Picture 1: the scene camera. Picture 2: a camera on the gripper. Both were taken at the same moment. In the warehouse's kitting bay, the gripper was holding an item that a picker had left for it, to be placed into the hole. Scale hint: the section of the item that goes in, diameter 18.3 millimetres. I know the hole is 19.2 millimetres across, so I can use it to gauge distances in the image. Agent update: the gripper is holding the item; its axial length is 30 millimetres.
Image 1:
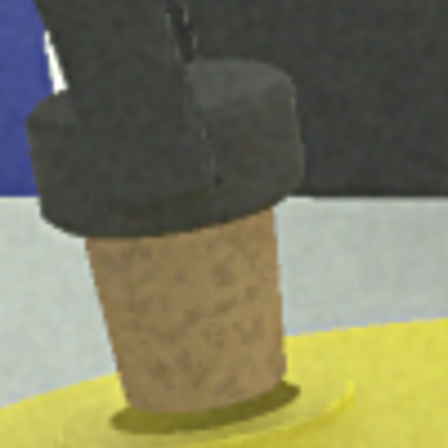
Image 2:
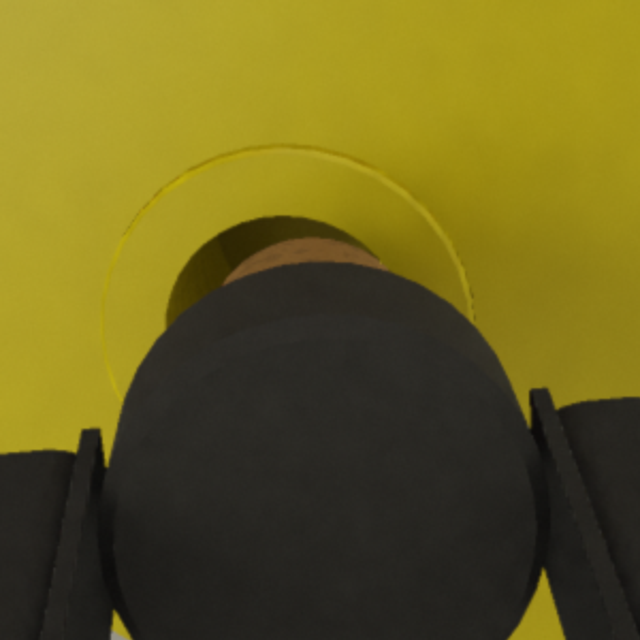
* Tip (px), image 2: x=310, y=338
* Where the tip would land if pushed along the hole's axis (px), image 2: x=313, y=324
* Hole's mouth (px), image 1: x=204, y=406
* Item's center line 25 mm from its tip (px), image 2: x=323, y=497
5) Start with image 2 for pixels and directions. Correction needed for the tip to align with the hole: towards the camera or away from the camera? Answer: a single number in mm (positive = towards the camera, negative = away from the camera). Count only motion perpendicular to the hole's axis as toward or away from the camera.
-1
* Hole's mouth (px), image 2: x=285, y=332
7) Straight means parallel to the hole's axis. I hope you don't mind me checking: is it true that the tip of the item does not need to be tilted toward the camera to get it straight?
No
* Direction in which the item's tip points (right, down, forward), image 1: [0.12, 0.95, 0.28]
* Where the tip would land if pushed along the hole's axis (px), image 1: x=210, y=410
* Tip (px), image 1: x=205, y=381
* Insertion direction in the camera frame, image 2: [0.05, -0.19, 0.98]
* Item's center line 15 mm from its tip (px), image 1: x=181, y=237
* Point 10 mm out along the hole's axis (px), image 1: x=188, y=309
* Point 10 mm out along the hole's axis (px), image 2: x=272, y=385
